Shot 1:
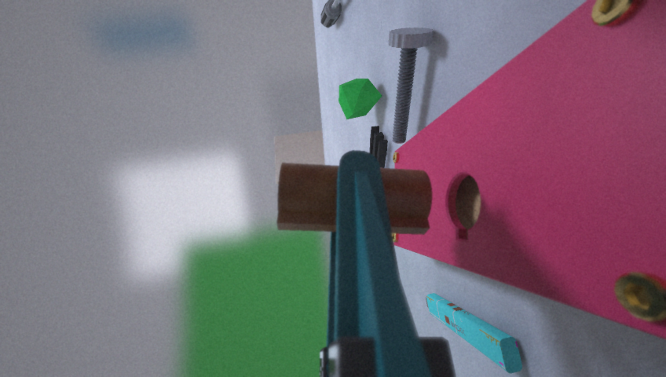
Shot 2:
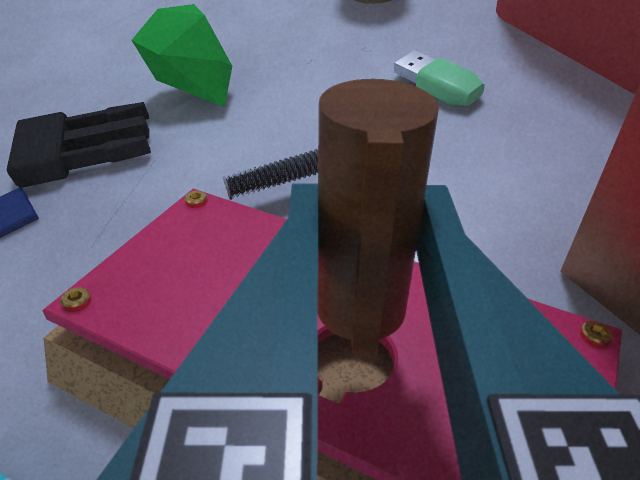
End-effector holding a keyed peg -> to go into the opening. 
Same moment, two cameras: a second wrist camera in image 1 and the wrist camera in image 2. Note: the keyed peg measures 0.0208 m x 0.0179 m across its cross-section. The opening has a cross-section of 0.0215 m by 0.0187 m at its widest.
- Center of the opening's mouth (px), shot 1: (460, 201)
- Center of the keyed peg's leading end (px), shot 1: (419, 197)
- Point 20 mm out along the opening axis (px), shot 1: (401, 199)
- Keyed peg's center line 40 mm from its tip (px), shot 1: (294, 192)
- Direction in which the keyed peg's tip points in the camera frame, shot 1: [1.00, 0.05, 0.08]
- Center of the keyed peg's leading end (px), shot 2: (361, 306)
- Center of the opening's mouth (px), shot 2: (352, 353)
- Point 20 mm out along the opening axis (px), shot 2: (357, 288)
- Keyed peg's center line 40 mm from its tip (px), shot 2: (376, 127)
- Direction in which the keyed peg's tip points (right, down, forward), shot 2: [-0.02, 0.78, 0.63]
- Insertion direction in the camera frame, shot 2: [-0.02, 0.78, 0.63]
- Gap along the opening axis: 15 mm
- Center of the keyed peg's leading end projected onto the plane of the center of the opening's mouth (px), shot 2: (357, 352)
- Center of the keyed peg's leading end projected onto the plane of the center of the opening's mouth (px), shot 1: (462, 199)
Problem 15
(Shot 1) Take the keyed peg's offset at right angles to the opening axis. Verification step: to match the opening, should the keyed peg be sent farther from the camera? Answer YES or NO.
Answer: YES
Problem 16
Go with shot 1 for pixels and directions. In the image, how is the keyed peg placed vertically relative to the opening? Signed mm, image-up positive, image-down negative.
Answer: +1 mm
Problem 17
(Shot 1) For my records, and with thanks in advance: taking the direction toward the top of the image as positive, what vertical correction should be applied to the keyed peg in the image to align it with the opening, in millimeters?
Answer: -1 mm
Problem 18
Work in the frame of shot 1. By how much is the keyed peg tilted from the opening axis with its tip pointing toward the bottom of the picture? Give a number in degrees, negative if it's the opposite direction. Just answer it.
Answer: 0
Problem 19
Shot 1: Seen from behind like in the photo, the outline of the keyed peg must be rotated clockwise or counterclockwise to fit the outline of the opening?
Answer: clockwise
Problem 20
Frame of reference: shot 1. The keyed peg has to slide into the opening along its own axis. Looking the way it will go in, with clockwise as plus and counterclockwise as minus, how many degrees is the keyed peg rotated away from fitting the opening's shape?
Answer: -27°
